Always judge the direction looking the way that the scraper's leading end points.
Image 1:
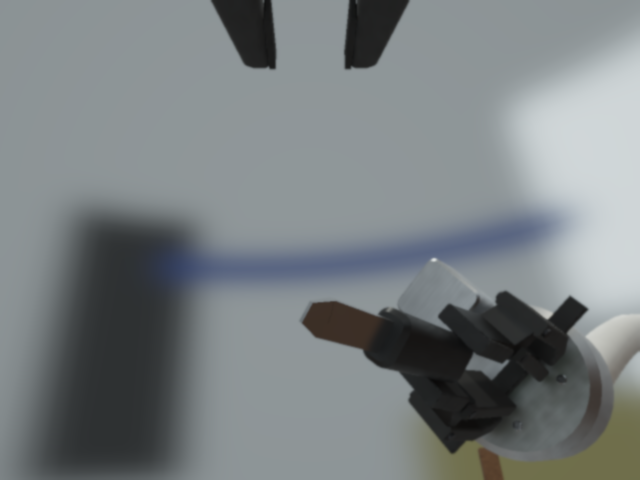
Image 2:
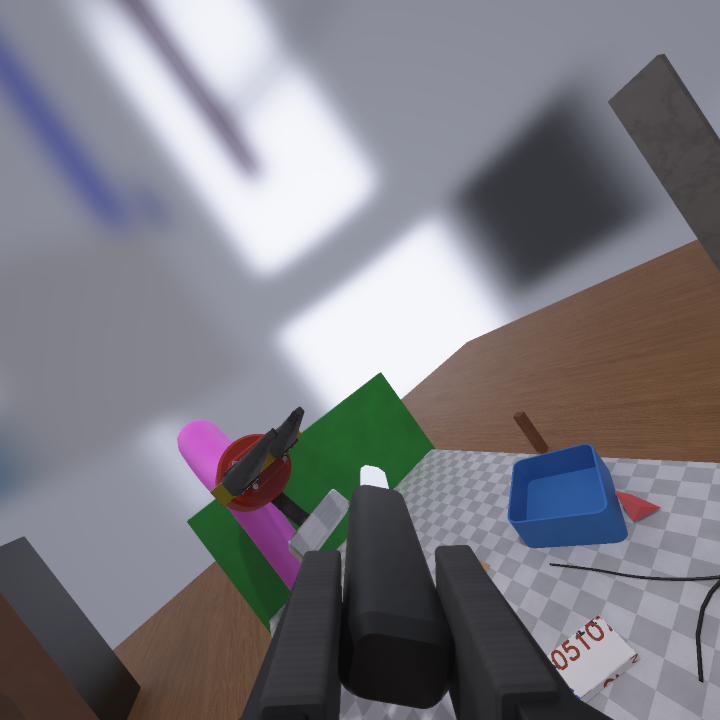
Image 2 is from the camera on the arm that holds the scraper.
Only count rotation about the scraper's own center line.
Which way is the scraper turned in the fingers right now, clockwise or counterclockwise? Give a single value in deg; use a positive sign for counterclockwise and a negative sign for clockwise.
-13
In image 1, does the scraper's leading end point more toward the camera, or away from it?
Toward
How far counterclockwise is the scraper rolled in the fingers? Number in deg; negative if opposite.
-13
